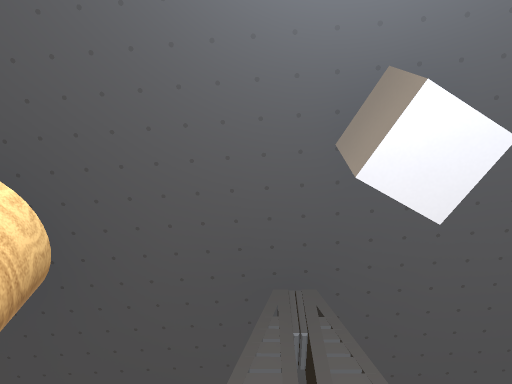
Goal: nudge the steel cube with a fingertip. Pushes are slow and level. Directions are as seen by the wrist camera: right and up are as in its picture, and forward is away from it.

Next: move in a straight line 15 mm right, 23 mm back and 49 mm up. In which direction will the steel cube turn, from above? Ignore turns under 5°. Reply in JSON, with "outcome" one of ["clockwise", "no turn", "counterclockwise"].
{"outcome": "clockwise"}

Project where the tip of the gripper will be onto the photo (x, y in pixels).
(362, 141)

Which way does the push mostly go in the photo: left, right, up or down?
up

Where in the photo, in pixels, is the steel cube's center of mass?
(413, 141)

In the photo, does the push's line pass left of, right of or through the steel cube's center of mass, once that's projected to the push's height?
Left of it

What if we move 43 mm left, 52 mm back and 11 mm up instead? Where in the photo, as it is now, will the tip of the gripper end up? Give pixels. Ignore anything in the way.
(76, 335)
